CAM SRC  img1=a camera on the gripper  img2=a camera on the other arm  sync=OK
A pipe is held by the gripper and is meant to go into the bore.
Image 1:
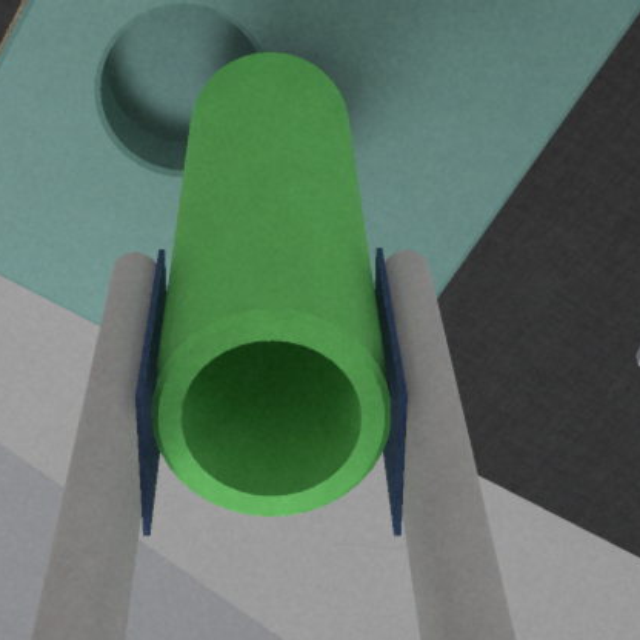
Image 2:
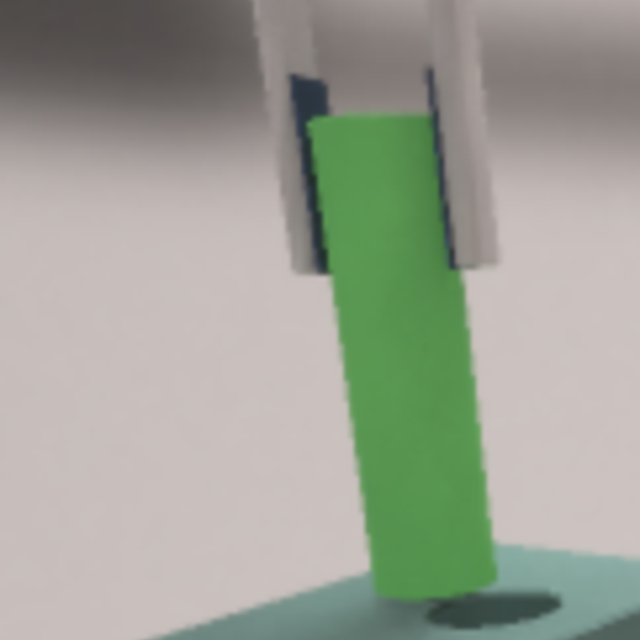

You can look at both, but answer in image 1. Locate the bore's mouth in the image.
(183, 92)
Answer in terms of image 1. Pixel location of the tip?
(269, 130)
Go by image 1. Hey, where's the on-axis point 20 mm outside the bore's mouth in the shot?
(180, 139)
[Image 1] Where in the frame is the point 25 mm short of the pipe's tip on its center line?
(270, 200)
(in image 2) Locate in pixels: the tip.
(436, 584)
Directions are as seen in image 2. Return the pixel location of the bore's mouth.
(496, 608)
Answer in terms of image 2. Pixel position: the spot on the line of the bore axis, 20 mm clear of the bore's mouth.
(479, 494)
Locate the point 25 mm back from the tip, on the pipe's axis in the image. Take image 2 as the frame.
(418, 441)
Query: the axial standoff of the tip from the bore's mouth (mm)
3.8
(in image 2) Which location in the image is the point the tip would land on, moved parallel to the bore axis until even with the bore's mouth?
(439, 604)
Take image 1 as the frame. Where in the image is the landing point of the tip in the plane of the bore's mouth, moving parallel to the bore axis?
(268, 121)
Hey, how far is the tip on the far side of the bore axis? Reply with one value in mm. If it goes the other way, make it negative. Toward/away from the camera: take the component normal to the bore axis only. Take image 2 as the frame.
7.6
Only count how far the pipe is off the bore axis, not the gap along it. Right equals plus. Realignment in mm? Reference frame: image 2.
9.5 mm
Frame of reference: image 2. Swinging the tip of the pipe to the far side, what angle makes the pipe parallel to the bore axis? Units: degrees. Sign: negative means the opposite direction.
1
